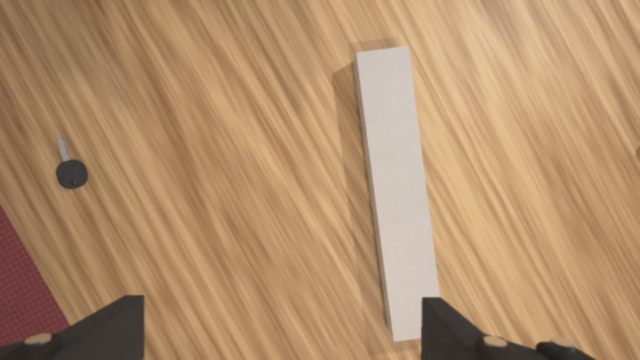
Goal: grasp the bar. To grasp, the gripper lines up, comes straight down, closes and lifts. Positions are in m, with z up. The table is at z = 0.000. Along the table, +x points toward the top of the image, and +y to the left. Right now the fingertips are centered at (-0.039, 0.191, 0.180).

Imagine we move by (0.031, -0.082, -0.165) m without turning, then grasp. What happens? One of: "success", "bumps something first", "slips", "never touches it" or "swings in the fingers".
success

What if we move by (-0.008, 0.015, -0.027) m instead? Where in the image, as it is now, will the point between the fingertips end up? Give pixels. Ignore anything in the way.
(253, 315)

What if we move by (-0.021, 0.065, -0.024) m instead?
(125, 354)

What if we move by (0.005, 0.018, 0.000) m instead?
(229, 313)

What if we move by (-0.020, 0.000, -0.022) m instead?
(289, 352)

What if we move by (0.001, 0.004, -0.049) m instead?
(285, 277)

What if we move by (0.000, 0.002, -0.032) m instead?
(287, 292)
